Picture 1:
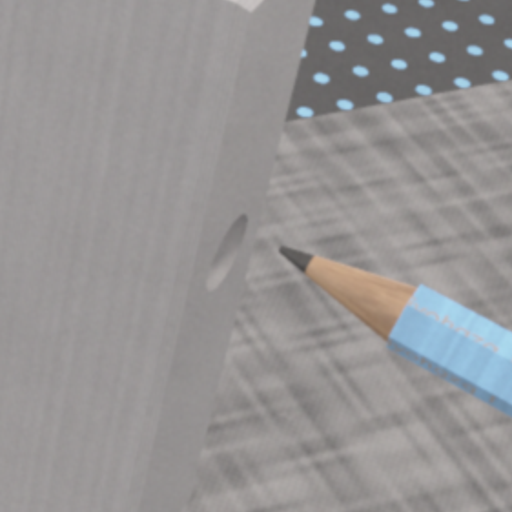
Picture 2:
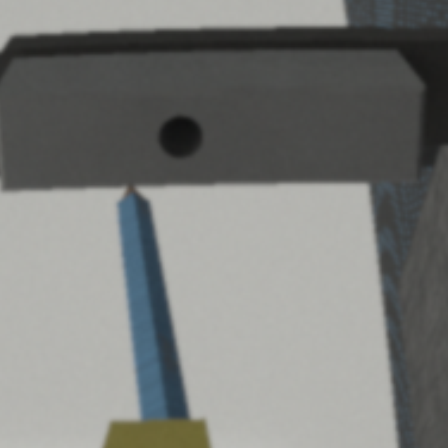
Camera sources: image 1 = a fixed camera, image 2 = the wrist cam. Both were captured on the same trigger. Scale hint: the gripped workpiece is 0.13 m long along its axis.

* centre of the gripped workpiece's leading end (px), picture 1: x=280, y=248
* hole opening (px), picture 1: x=227, y=252
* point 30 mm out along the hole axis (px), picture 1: x=462, y=362
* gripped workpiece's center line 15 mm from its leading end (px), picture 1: x=401, y=314
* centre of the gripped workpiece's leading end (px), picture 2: x=130, y=185
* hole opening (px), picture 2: x=180, y=137
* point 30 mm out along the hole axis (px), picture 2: x=181, y=179
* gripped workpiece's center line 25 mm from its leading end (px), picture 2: x=136, y=227
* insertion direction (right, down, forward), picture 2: [0.01, -0.48, 0.88]
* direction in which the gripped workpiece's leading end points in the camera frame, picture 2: [-0.08, -0.48, 0.87]
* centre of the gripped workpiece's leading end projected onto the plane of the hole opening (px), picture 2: x=131, y=173
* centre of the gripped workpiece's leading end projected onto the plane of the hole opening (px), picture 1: x=212, y=217
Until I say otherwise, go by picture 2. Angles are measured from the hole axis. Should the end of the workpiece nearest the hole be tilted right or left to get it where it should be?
right
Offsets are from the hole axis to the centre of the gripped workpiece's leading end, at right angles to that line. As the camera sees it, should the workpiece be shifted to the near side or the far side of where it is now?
the near side
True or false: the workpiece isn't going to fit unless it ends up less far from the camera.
True
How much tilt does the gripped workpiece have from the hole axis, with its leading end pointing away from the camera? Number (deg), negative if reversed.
0
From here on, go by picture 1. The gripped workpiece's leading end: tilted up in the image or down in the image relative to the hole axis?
up
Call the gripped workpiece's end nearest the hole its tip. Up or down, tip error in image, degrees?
Up 4°
